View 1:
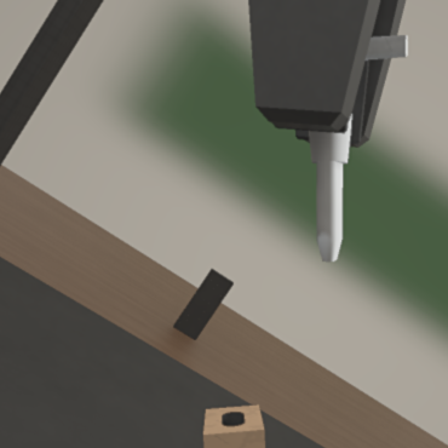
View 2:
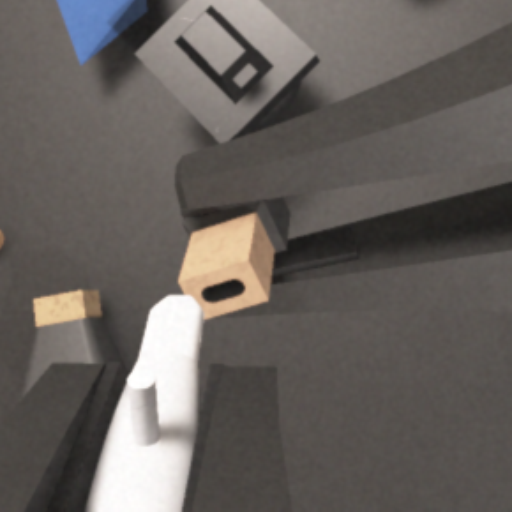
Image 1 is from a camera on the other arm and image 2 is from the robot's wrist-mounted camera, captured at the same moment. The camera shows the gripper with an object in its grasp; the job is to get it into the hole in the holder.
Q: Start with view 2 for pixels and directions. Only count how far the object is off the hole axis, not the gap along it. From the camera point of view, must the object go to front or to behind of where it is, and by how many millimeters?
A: To behind, 12.9 mm
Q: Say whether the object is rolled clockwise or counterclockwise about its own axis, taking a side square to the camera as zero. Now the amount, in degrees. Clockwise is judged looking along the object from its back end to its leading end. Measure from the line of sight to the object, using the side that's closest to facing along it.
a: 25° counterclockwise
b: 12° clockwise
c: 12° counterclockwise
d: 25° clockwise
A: c
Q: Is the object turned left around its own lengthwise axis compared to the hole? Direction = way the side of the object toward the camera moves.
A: no
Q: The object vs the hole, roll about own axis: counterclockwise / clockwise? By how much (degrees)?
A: clockwise, 22°
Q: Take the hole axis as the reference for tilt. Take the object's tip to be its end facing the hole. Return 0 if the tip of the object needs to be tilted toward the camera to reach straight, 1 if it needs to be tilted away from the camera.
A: 0
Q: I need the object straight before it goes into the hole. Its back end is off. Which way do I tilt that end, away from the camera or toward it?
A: Away from the camera.
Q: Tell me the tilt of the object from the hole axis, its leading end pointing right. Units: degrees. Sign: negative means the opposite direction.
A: -3
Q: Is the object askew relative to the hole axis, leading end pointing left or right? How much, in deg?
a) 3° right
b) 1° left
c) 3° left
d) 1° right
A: c
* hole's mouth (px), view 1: [233, 418]
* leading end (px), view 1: [329, 260]
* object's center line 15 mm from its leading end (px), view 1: [329, 143]
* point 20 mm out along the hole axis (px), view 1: [225, 272]
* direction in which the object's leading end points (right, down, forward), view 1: [0.01, 0.99, 0.16]
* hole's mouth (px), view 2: [223, 291]
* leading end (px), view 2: [179, 301]
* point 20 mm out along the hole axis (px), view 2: [204, 385]
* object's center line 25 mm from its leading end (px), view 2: [150, 454]
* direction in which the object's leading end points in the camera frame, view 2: [0.03, -0.34, 0.94]
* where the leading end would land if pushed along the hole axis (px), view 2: [204, 211]
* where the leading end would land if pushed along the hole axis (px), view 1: [335, 417]
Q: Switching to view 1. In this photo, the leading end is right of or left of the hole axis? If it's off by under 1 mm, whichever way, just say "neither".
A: right
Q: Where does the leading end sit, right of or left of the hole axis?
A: right
